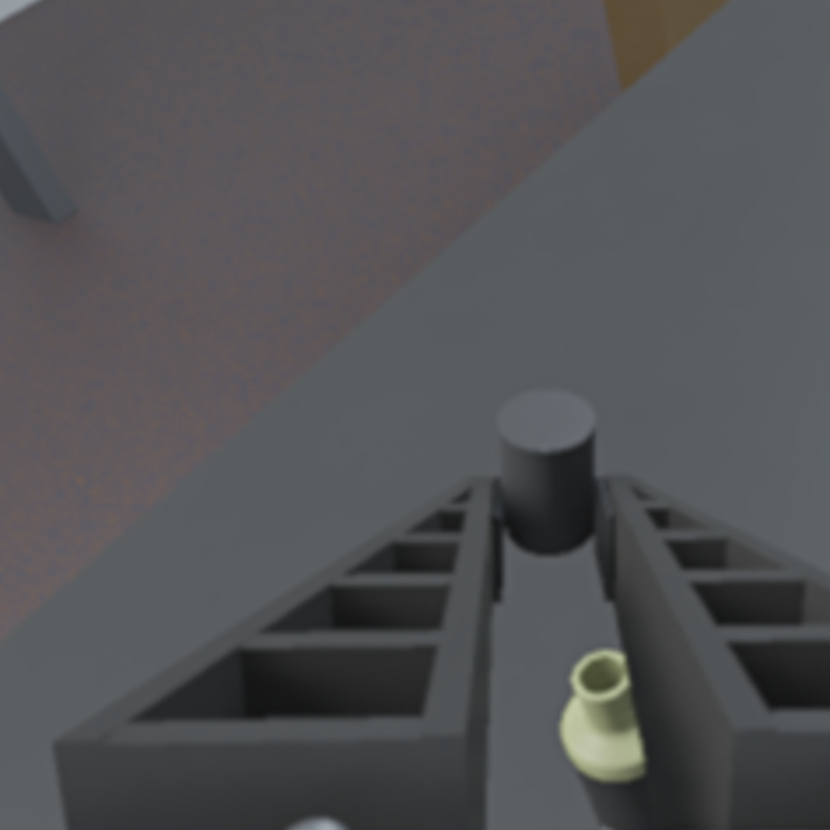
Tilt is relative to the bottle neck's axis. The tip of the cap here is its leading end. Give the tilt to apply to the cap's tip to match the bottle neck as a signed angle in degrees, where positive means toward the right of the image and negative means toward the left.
+12°
